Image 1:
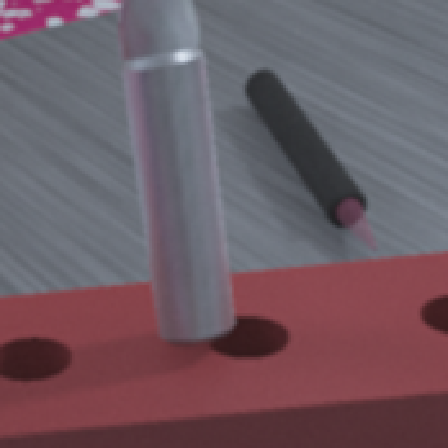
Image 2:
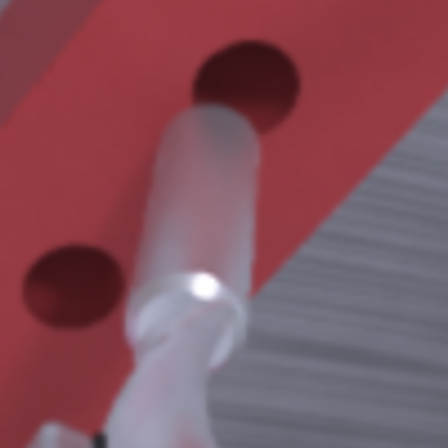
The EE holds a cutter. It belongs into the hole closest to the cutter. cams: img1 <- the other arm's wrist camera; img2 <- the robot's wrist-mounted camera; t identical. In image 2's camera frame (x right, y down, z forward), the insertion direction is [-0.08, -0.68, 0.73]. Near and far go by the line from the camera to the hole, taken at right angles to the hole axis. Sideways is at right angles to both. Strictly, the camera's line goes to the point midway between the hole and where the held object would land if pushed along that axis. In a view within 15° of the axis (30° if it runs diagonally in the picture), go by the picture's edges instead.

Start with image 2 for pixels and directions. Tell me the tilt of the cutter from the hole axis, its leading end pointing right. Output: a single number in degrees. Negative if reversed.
12
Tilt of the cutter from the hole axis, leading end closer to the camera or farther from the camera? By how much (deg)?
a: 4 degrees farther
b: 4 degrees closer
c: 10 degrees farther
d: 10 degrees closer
c
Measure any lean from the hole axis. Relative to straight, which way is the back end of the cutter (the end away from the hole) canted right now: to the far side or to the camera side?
Camera side
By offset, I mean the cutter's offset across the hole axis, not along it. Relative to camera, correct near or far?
Near
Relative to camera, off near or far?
Far
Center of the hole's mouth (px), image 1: [246, 336]
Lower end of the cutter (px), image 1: [197, 335]
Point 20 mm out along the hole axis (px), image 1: [252, 219]
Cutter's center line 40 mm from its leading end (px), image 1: [163, 72]
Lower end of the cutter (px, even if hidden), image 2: [210, 145]
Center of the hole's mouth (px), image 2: [246, 90]
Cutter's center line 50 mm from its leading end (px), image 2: [178, 373]
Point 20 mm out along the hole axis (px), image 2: [286, 173]
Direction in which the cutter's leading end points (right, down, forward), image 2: [0.18, -0.62, 0.76]
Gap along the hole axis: 1 mm
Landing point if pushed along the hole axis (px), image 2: [207, 139]
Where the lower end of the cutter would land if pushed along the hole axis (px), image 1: [197, 343]
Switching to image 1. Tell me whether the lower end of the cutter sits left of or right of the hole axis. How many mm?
Left, 8 mm
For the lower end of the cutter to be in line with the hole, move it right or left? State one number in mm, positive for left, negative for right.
-8
